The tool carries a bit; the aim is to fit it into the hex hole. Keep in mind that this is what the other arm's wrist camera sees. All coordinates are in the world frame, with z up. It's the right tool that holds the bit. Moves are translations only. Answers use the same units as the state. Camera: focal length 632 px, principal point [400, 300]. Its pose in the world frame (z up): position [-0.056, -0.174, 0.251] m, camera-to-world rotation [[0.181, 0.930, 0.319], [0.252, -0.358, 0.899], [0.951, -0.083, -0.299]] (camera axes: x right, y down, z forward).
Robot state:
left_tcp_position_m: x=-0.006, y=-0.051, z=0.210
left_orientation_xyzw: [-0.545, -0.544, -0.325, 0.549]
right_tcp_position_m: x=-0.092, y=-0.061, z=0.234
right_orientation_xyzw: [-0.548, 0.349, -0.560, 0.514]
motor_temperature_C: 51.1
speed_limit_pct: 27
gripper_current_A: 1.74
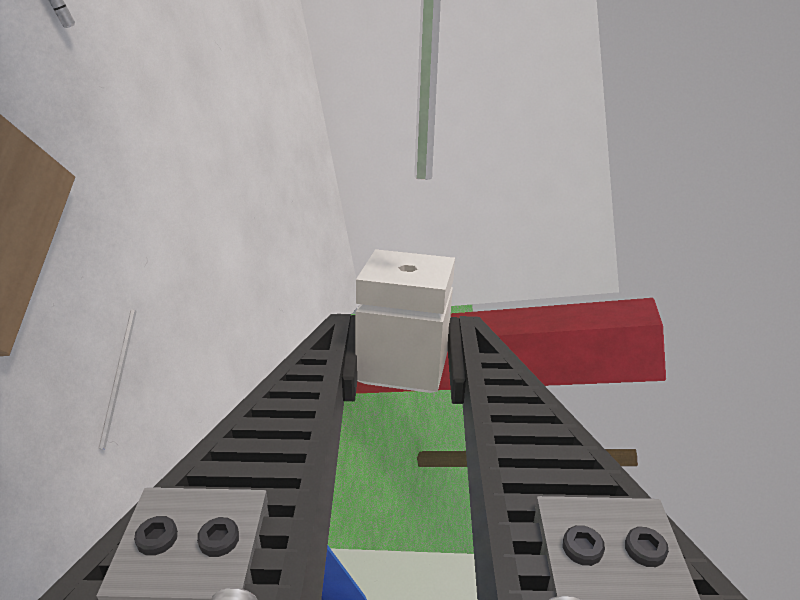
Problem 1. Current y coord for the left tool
-0.051 m
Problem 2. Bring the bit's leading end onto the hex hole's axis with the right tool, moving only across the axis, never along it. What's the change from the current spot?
x=-0.001, y=0.001, z=-0.002
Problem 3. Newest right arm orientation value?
[-0.548, 0.349, -0.560, 0.514]
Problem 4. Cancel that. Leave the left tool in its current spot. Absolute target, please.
x=-0.006, y=-0.051, z=0.210
